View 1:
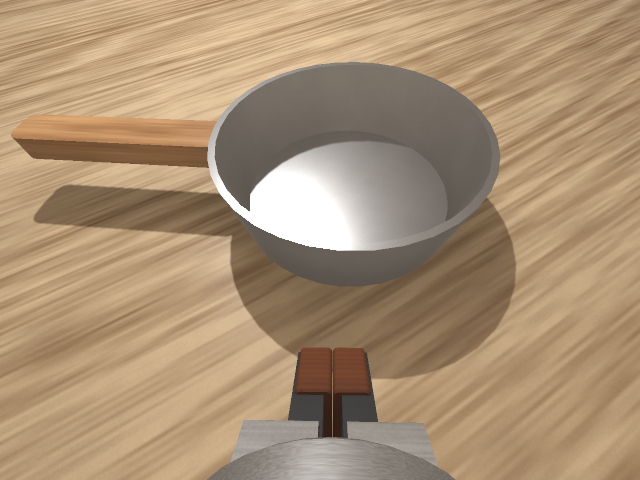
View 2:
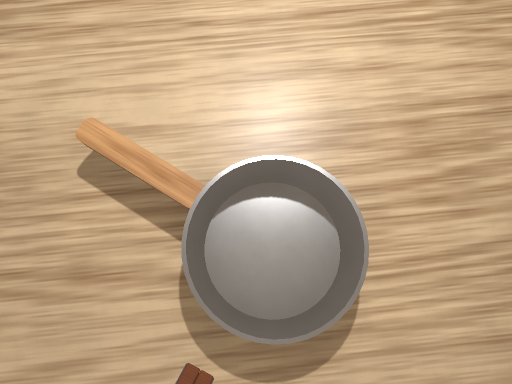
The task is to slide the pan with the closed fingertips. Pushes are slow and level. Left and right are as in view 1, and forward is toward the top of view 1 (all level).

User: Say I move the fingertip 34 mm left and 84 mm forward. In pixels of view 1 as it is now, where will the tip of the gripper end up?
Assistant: [261, 201]

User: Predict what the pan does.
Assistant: It slides, and turns clockwise by about 20° (seen from above).
